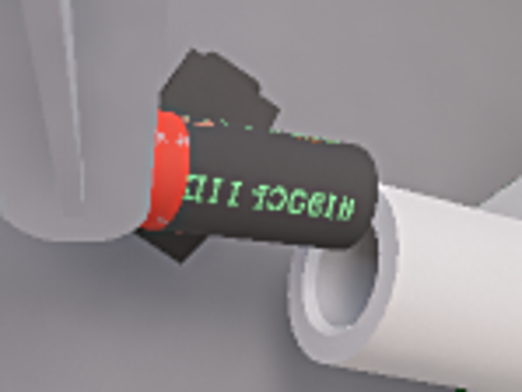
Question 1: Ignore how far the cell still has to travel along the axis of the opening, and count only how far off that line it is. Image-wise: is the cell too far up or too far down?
Too far up

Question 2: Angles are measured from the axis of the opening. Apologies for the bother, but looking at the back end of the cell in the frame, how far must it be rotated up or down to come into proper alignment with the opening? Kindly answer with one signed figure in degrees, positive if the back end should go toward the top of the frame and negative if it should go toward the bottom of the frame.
+5°

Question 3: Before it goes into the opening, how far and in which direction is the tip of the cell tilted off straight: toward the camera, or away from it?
4° away from the camera
